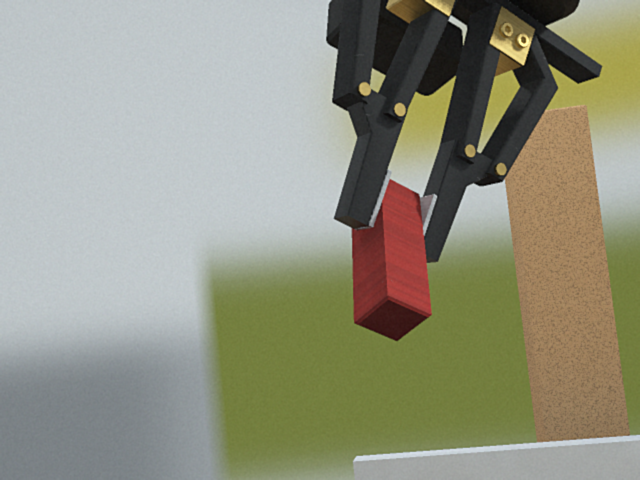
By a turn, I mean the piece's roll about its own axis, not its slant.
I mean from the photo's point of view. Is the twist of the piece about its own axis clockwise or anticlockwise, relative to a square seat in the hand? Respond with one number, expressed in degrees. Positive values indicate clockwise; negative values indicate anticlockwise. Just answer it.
0

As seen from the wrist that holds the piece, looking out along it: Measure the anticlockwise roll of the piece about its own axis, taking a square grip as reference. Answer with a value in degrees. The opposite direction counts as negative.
0

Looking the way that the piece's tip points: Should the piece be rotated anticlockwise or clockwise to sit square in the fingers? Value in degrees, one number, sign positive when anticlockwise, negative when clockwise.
0
